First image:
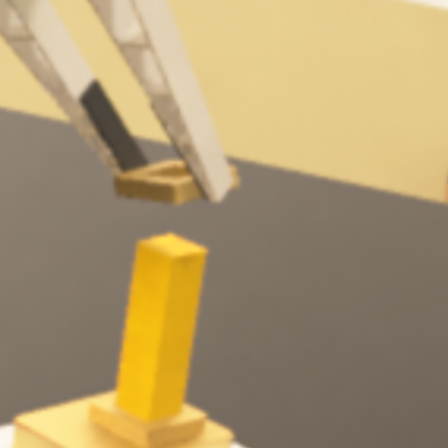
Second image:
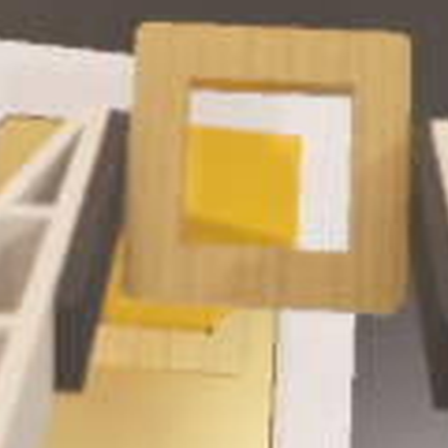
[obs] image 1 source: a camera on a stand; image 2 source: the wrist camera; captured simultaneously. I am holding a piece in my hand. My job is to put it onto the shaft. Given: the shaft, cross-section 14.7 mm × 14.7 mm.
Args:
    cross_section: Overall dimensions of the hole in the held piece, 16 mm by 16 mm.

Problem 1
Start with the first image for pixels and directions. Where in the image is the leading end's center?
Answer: (176,191)
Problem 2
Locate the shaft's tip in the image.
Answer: (172,245)
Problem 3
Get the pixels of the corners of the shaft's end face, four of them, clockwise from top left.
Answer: (137,241), (171,234), (206,249), (172,256)
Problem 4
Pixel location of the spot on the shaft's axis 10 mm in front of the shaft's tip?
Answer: (176,214)
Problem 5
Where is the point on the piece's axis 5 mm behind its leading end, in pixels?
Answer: (175,175)
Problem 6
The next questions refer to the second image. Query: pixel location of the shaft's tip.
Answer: (234,193)
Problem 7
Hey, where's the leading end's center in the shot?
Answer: (267,173)
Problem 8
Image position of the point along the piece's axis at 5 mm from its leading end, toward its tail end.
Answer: (268,165)
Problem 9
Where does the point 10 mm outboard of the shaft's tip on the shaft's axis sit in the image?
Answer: (252,173)
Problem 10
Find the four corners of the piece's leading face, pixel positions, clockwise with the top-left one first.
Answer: (141,37), (405,49), (399,315), (124,303)
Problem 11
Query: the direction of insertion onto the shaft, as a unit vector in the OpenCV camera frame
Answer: [-0.21, 0.28, 0.94]
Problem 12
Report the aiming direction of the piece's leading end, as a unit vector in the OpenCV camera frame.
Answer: [0.00, 0.23, 0.97]
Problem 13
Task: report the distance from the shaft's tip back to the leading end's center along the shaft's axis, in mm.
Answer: 17.2
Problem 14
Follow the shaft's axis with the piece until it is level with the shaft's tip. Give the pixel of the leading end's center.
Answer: (233,208)
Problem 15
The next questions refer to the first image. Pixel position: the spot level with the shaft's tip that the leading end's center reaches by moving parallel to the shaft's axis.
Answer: (168,246)
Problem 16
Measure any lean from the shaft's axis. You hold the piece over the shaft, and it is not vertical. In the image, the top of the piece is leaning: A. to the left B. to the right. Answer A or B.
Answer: A
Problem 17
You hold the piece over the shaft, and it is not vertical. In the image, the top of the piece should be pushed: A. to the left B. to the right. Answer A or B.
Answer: B
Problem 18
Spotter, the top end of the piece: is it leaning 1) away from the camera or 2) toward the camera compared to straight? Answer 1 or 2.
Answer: 1
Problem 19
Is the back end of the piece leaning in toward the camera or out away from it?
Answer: away
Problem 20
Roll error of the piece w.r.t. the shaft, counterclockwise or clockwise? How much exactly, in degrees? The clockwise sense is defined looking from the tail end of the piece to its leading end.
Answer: 1 deg counterclockwise
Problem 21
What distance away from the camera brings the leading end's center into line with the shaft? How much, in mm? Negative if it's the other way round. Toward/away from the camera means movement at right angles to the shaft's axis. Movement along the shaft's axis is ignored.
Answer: +1.3
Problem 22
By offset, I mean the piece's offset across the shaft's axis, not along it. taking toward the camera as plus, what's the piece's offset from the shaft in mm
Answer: +1.3 mm
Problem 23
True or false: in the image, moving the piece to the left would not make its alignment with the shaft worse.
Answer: False
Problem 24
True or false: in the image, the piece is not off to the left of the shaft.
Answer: False
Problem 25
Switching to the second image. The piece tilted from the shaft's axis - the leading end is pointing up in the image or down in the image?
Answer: Up
